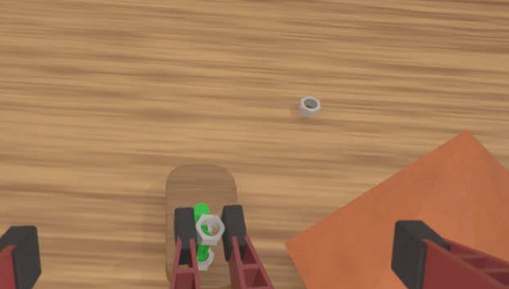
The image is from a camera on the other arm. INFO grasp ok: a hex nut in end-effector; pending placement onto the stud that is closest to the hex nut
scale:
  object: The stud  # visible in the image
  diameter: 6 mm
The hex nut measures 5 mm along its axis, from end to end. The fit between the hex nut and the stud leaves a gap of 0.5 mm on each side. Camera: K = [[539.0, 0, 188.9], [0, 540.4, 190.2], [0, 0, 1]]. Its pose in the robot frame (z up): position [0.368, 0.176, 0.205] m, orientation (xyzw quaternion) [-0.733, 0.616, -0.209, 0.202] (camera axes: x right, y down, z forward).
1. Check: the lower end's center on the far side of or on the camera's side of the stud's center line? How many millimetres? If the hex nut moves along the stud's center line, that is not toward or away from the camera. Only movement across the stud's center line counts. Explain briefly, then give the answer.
Lower end at [207, 232], stud at [203, 235]
Gap along the axis ≈ 5.8 mm
Pushed straight on, it lands at [206, 240]
Its miss has a component of 4.2 px towards the camera
Scale that way ≈ 2.37 px/mm
Offset = 4.2 / 2.37 = 1.8 mm
=> 1.8 mm to the camera's side
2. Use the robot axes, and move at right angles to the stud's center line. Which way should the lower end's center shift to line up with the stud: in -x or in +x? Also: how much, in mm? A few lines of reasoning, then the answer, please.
Move right ≈ -1.6 mm, along [-0.01, -1.00, 0.00]
Move away from the camera ≈ 1.8 mm, along [1.00, -0.01, 0.00]
x: -1.6 × -0.01 + 1.8 × 1.0 = 1.8 mm
=> 1.8 mm +x
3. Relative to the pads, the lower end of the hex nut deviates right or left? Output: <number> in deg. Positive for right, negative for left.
-4
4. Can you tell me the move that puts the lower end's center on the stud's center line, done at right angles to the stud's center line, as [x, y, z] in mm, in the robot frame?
[1.8, 1.5, 0.0]
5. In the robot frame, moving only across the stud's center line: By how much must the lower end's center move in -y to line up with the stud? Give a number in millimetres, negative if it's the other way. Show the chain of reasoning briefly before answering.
Move right ≈ -1.6 mm, along [-0.01, -1.00, 0.00]
Move away from the camera ≈ 1.8 mm, along [1.00, -0.01, 0.00]
y: -1.6 × -1.0 + 1.8 × -0.01 = 1.6 mm
=> -1.6
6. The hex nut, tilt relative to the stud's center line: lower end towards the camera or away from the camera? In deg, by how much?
4 deg away
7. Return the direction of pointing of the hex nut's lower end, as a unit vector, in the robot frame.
[0.07, 0.10, -0.99]
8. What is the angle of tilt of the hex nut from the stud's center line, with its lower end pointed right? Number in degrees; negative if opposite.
-5
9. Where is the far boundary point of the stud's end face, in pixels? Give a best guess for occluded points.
[204, 229]
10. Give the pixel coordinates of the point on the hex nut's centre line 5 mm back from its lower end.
[210, 227]
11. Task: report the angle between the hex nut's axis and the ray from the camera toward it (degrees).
26
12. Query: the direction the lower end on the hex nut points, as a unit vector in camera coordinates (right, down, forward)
[-0.14, 0.47, 0.87]
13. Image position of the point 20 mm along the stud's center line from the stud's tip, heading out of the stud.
[207, 207]
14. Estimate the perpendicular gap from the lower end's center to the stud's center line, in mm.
2.4
